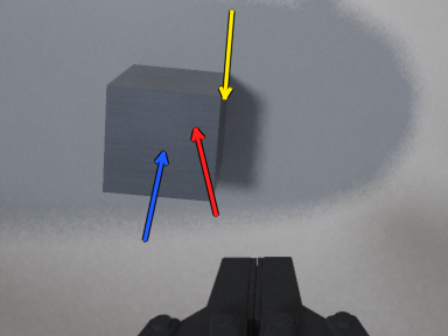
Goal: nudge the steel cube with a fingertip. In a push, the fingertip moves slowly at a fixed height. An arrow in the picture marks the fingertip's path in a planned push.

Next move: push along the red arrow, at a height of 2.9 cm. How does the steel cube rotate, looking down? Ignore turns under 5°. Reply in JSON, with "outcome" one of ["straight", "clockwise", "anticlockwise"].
{"outcome": "anticlockwise"}

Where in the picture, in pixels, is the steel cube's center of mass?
[170, 128]

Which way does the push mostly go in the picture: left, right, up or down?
up

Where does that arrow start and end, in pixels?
From [216, 214] to [195, 129]
